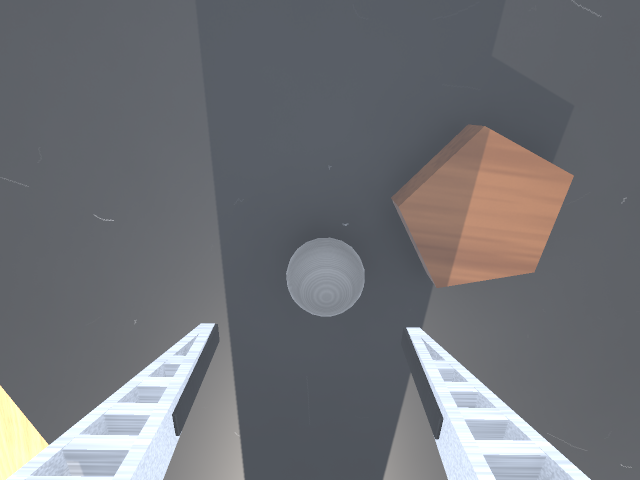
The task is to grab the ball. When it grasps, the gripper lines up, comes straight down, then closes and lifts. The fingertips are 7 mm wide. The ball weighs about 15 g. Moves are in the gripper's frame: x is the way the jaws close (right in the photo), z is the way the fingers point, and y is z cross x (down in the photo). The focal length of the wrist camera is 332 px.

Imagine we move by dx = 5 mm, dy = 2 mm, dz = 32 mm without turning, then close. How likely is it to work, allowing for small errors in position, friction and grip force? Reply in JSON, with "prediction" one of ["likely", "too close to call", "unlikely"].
{"prediction": "unlikely"}

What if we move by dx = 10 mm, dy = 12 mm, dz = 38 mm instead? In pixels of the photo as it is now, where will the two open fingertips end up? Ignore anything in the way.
(265, 302) and (400, 305)

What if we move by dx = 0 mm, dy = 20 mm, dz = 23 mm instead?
(237, 337) and (383, 340)
